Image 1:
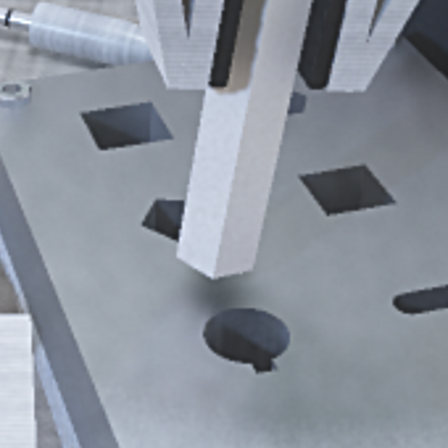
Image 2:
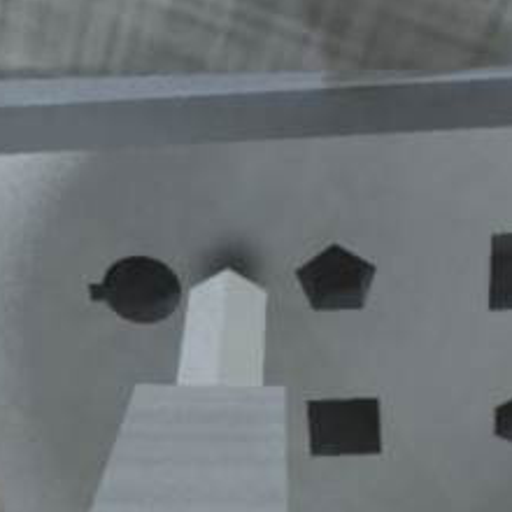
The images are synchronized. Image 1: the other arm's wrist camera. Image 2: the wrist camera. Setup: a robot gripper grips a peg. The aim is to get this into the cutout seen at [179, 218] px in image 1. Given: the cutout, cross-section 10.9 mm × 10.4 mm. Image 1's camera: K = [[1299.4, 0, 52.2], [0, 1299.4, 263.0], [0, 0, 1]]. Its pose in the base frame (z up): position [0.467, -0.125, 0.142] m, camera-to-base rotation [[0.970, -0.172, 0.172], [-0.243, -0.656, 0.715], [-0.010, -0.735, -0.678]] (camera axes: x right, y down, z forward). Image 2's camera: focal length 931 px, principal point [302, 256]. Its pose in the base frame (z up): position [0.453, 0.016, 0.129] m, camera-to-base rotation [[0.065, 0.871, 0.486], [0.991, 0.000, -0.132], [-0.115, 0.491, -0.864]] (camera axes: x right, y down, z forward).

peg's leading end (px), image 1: [215, 256]
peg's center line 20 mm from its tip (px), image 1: [242, 120]
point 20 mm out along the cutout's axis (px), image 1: [183, 93]
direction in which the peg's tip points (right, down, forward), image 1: [-0.09, 0.82, 0.56]
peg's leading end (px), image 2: [228, 300]
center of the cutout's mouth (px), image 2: [336, 280]
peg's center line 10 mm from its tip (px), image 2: [223, 352]
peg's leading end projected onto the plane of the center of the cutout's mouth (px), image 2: [230, 286]
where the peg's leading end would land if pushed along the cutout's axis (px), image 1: [213, 278]
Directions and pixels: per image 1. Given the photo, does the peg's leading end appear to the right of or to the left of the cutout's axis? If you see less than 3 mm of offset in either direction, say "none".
right
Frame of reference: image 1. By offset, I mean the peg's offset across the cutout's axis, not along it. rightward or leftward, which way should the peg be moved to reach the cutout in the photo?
leftward
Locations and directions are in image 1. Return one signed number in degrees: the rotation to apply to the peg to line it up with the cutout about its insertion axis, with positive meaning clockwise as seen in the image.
-5
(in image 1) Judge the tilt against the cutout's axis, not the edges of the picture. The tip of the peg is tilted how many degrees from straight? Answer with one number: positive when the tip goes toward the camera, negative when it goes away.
+3°
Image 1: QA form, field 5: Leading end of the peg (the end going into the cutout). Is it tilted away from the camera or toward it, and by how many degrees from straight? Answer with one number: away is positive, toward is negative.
-3°
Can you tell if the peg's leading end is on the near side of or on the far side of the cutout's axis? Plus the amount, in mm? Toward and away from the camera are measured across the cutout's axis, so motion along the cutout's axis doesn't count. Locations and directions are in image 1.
13 mm to the near side
